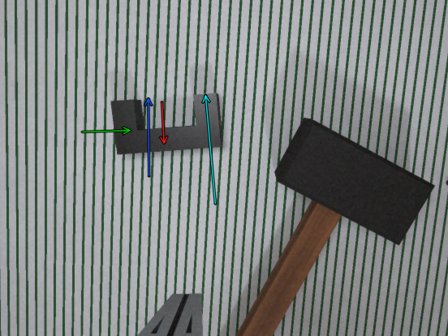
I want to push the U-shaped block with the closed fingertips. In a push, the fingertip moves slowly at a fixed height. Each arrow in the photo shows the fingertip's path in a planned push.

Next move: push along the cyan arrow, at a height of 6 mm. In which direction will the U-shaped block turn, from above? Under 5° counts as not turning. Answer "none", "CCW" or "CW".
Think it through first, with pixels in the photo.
The push goes from [215, 203] to [205, 95].
In the photo, it goes mostly up.
The center of mass is at [169, 129].
The push's line passes right of the center of mass.
Pushing up, right of the center of mass, turns it counterclockwise.
Answer: CCW
